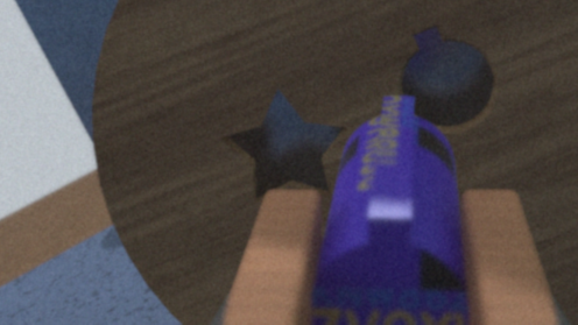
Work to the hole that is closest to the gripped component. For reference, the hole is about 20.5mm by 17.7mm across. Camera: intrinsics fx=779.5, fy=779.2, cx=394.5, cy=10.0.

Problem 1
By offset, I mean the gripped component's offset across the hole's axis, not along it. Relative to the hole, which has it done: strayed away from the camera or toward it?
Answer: away

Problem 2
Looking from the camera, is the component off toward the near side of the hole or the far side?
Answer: Far side

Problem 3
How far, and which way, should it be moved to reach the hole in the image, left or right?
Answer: 10 mm right

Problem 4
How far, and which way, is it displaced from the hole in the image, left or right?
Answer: 10 mm left

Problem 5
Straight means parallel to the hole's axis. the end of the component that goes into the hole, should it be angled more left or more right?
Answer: left

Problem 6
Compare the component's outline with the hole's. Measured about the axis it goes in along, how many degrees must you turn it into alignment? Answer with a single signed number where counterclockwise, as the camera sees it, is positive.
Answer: +24 degrees
